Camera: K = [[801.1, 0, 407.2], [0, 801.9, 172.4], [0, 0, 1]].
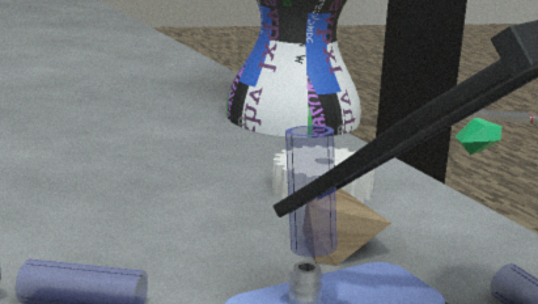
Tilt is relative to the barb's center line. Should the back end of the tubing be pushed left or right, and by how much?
Right, 5.7°
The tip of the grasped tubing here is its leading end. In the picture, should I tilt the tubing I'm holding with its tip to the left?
Yes
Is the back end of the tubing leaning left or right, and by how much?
Left, 5.7°
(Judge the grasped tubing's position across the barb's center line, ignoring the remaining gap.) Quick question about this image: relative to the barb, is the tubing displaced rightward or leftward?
It's displaced rightward.
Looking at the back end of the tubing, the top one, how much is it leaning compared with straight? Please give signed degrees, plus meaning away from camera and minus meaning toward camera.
+3.4°
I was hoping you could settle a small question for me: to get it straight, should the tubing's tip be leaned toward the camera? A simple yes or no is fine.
No
